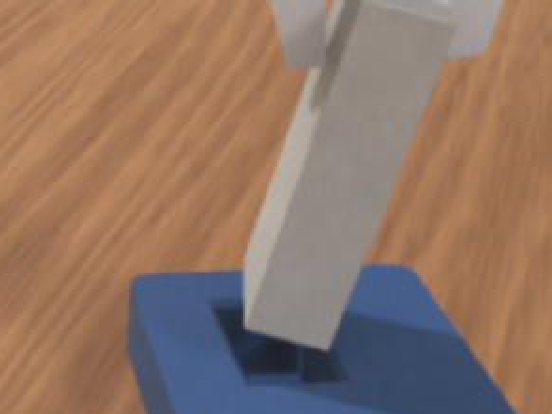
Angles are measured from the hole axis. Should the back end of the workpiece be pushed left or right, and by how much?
Left, 12°
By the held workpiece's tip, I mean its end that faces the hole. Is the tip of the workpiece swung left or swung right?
It's swung left.
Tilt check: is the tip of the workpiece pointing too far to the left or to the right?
left
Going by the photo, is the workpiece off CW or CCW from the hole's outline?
It's off 13° CW.
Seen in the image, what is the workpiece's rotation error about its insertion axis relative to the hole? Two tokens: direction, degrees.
clockwise 13
